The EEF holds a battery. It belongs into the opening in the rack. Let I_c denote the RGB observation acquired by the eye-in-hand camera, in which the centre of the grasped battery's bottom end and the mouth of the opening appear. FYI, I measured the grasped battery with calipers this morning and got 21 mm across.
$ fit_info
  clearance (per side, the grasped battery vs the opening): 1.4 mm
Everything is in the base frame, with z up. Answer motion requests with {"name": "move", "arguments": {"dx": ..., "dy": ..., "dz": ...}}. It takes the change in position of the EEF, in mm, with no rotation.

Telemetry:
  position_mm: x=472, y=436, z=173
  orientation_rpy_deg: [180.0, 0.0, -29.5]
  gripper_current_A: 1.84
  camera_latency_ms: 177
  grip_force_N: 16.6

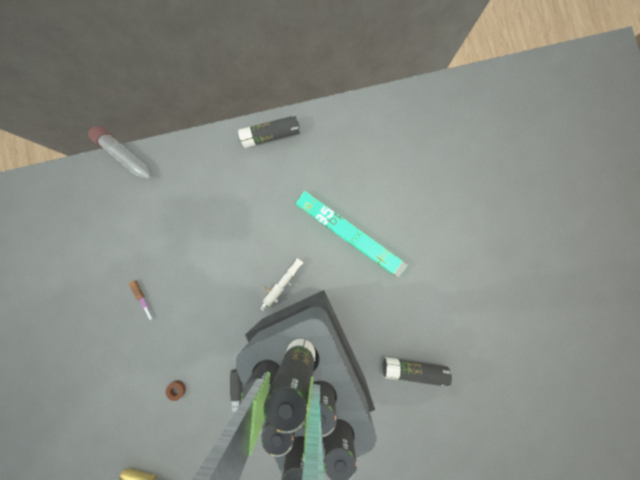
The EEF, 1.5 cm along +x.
{"name": "move", "arguments": {"dx": 15, "dy": 0, "dz": 0}}
